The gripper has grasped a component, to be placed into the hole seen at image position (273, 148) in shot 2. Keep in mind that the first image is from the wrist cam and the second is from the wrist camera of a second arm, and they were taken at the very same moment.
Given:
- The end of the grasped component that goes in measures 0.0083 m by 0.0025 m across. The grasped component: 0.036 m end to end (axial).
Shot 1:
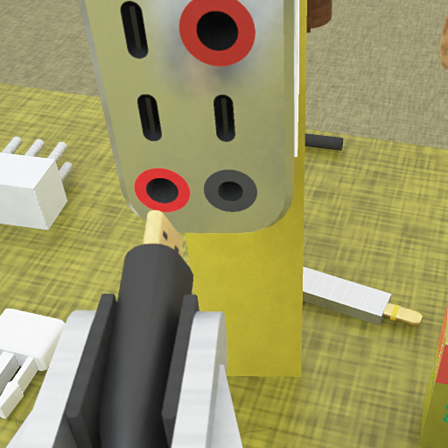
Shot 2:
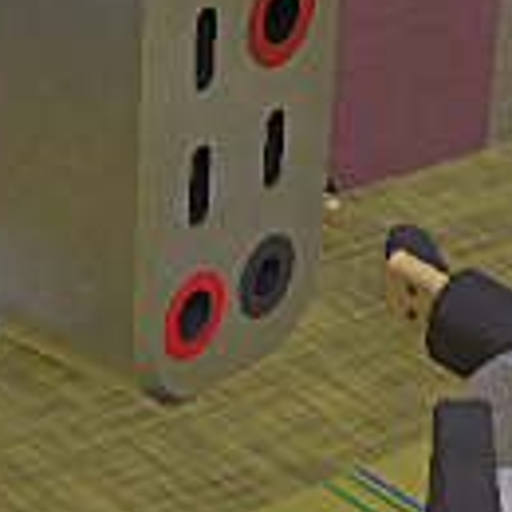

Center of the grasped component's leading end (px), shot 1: (165, 226)
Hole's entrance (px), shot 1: (224, 118)
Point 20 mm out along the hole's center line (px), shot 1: (212, 195)
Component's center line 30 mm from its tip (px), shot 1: (139, 417)
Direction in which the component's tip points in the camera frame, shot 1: [0.00, -0.82, 0.58]
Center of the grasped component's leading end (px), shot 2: (392, 279)
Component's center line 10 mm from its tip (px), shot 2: (473, 326)
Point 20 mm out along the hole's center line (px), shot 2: (430, 207)
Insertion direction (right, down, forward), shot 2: [-0.77, -0.32, 0.55]
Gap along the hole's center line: 21.0 mm
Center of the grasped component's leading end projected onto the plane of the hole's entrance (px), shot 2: (228, 214)
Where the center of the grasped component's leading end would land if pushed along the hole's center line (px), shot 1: (183, 144)
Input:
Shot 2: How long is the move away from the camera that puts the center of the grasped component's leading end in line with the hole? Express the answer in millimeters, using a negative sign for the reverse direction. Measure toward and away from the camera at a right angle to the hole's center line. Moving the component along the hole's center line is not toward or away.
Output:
3.6
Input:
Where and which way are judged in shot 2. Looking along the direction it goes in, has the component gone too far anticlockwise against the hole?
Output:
Yes
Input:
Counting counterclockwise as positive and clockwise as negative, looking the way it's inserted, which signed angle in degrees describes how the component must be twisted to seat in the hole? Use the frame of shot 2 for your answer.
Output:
-18.4°
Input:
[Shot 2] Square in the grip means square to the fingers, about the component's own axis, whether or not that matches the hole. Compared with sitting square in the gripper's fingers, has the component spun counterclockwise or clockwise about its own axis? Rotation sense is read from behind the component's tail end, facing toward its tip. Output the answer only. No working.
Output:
Counterclockwise
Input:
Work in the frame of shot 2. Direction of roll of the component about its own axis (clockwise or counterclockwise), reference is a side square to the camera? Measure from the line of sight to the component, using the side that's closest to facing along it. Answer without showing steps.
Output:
Clockwise
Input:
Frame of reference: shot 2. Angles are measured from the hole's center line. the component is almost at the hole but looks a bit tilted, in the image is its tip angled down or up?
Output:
its tip is angled up.
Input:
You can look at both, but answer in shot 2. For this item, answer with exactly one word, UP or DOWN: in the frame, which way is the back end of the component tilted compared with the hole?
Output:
DOWN
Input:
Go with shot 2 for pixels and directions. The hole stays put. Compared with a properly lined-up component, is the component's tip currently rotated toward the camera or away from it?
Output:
The tip is rotated 5.7° toward the camera.
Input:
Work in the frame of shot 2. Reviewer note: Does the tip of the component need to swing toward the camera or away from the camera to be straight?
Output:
The tip needs to swing 5.7° away from the camera.
